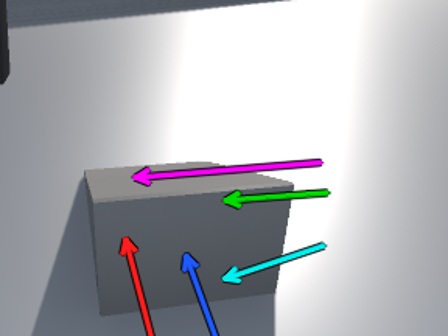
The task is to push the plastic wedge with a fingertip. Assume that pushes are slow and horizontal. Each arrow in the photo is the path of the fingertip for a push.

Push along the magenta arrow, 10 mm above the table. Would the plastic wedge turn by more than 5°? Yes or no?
Yes
